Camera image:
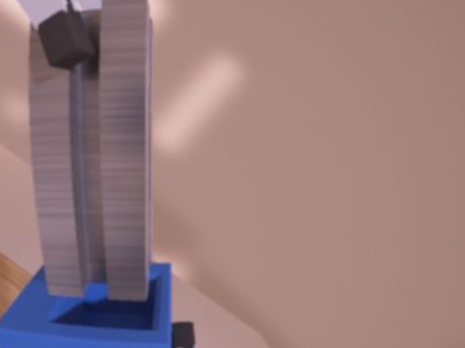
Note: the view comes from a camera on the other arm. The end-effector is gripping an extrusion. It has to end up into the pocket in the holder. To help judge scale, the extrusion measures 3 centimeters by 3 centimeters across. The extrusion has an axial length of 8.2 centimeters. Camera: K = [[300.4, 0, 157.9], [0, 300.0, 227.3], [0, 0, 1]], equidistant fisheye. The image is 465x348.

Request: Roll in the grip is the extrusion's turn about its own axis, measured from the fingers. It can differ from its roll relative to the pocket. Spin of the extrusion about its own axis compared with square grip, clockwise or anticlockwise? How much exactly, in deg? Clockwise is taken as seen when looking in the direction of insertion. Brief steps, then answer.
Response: Across its leading end, its midline runs from [64, 271] to [149, 275]
Square in the fingers, that would run from [67, 267] to [148, 280]
So it's rolled about 11° anticlockwise
=> Anticlockwise, 11 degrees

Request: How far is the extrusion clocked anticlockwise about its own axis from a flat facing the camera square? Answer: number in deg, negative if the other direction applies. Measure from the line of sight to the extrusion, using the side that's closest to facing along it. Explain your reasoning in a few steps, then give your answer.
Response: Across its leading end, its midline runs from [64, 271] to [149, 275]
Square to the camera, that would run from [61, 276] to [149, 270]
So it's rolled about 14° clockwise
=> -14
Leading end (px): [105, 273]
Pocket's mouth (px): [109, 295]
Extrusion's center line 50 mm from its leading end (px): [98, 120]
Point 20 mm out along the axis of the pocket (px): [105, 243]
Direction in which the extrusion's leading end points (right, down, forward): [-0.01, 0.94, 0.35]

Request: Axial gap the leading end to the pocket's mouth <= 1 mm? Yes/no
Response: No
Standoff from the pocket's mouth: 8.7 mm
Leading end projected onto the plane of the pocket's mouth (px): [107, 295]
